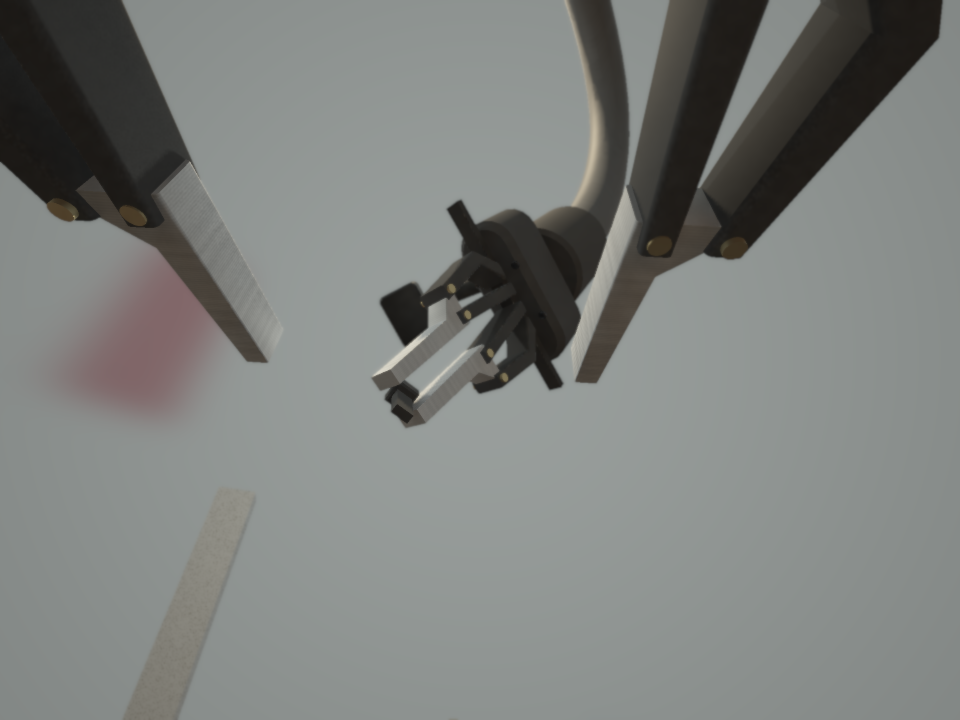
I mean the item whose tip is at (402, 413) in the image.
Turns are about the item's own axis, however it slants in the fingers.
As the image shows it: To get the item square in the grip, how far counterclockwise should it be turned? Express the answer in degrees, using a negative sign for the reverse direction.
-20
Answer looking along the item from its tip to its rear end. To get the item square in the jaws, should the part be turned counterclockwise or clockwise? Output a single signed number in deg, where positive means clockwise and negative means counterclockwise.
20
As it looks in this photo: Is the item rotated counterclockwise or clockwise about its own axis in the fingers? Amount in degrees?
20° counterclockwise
